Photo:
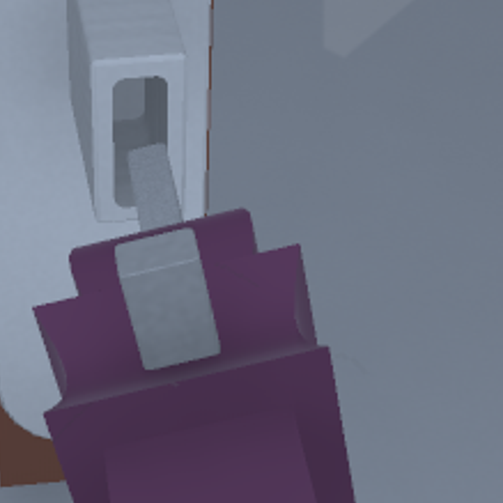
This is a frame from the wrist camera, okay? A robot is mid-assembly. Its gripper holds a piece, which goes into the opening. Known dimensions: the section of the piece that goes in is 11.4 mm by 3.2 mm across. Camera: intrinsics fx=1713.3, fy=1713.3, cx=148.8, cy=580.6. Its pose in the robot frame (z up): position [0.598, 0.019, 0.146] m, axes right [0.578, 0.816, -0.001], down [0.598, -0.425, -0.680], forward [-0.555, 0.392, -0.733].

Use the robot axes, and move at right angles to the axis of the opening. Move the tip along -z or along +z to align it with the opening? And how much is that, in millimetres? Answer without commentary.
1.6 mm -z
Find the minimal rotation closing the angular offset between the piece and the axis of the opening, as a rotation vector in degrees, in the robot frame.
[0, 0, 2]
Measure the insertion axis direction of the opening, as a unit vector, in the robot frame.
[-0.89, 0.46, 0.00]
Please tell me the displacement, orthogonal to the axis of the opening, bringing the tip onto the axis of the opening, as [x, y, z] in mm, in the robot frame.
[0.0, 0.0, -1.6]
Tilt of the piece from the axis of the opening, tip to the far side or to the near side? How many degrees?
0.5° to the far side
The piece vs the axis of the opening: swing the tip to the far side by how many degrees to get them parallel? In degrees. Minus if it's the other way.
-0.5
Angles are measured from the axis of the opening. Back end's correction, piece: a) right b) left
a
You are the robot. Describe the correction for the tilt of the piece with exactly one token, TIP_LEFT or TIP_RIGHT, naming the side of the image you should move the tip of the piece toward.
TIP_LEFT
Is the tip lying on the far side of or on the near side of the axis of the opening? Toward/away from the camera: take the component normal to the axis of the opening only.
near side
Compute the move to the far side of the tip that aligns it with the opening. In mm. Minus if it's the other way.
1.5
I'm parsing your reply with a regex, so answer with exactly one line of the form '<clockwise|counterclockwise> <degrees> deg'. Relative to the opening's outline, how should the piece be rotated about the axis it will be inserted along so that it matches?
clockwise 11.8 deg
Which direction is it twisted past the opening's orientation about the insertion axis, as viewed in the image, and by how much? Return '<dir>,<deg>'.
counterclockwise,11.8
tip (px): (159, 201)
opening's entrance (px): (140, 143)
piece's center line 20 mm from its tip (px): (189, 356)
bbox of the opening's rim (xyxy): [112, 76, 167, 207]
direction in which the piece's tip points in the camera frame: [-0.11, -0.73, 0.68]
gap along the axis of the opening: 11.0 mm
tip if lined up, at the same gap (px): (158, 217)
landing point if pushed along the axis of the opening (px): (140, 128)
